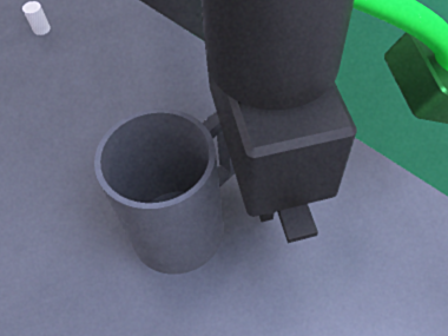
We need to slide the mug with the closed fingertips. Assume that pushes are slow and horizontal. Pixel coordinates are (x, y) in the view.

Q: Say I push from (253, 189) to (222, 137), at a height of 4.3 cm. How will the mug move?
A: It slides, and turns counterclockwise by about 25° (seen from above).
